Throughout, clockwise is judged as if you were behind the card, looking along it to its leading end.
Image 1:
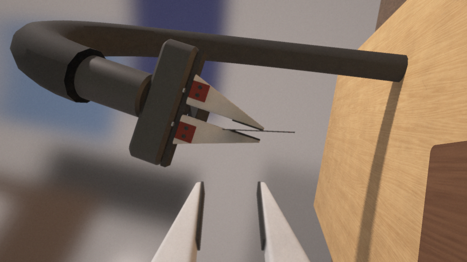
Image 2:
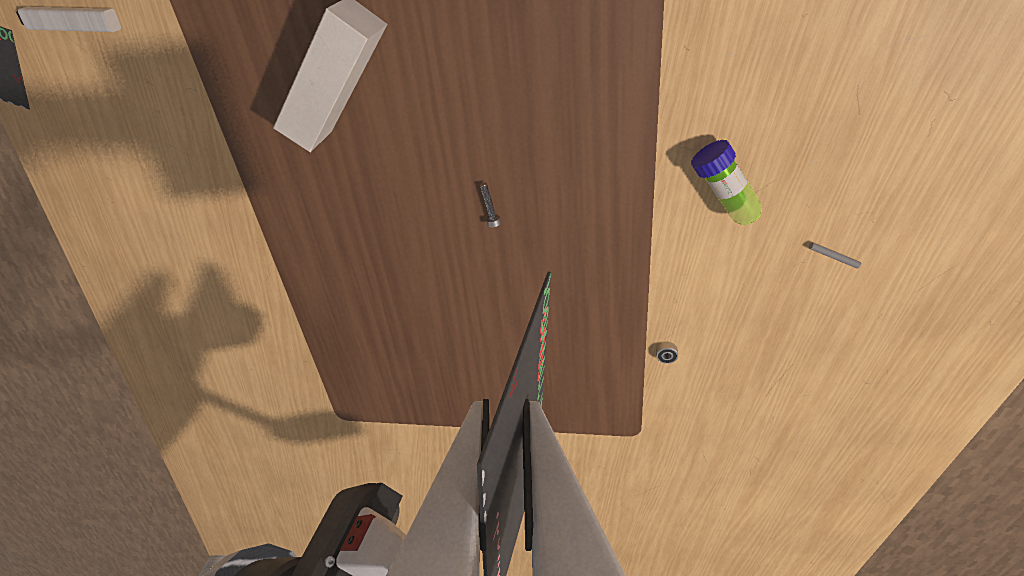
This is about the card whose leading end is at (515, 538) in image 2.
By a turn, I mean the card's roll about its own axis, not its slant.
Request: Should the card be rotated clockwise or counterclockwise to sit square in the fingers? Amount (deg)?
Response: counterclockwise, 16°
